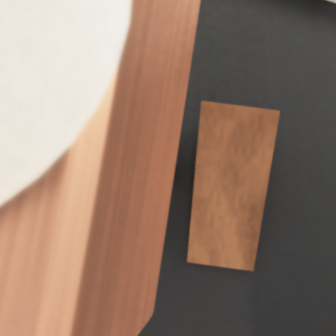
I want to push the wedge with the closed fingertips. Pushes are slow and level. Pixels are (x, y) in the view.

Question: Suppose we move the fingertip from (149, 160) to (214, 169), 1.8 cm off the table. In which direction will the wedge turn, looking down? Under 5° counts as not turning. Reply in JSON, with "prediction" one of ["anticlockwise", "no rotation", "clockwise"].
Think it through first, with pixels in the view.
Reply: In the view, it goes mostly right.
The center of mass is at (232, 172).
The push's line passes through the center of mass.
Pushing right, through the center of mass, slides it with almost no turn.
Answer: {"prediction": "no rotation"}
